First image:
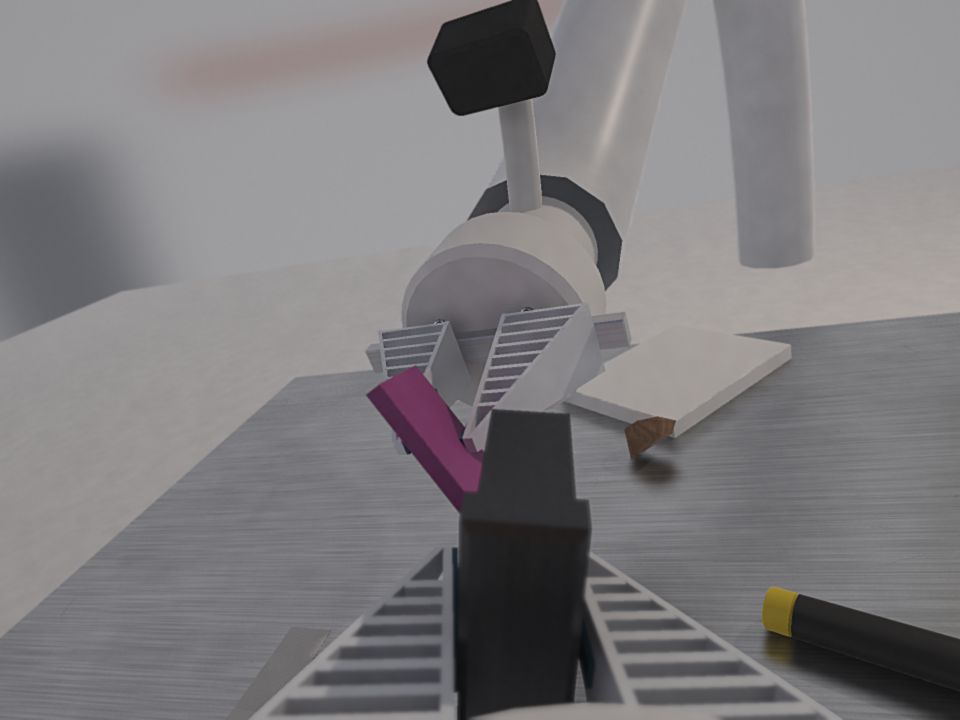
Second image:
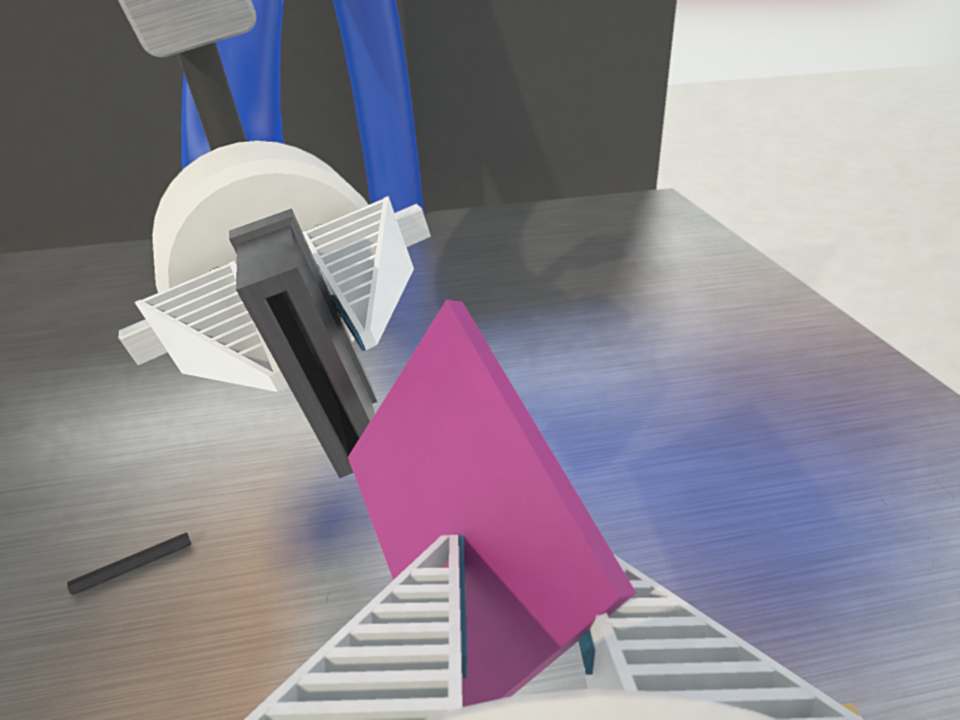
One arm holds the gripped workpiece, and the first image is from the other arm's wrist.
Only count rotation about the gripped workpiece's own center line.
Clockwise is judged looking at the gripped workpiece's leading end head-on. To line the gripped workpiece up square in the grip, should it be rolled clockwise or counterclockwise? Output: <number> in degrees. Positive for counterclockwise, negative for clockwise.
-31
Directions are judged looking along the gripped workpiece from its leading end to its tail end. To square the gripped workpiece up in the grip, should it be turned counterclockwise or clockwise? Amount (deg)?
Clockwise, 31°
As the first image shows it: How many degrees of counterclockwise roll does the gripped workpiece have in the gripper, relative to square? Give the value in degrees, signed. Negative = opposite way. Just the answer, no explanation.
31
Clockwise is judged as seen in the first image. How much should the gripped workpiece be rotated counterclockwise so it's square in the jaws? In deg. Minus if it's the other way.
-31
